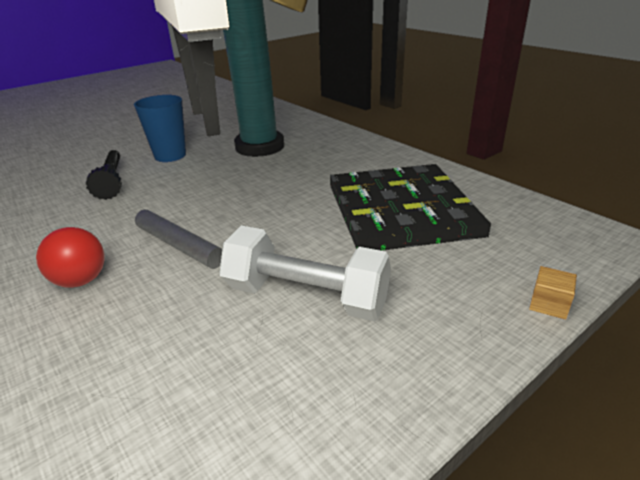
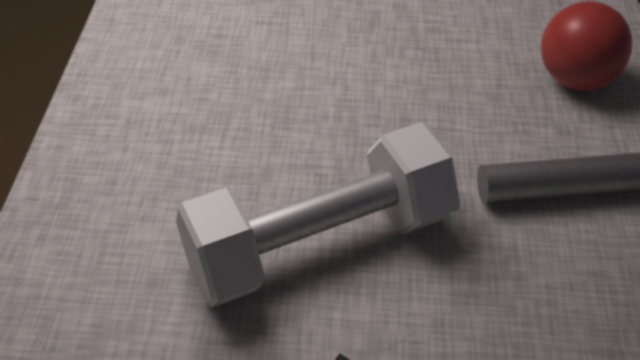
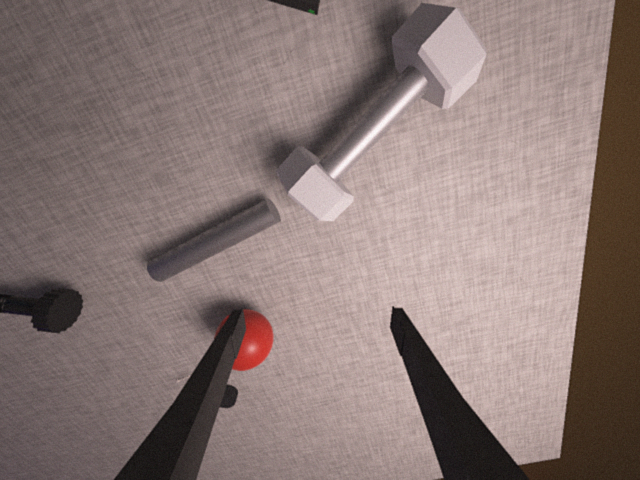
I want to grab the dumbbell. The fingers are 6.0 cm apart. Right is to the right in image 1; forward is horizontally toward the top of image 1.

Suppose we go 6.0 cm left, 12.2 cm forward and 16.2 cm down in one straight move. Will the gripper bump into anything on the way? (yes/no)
no
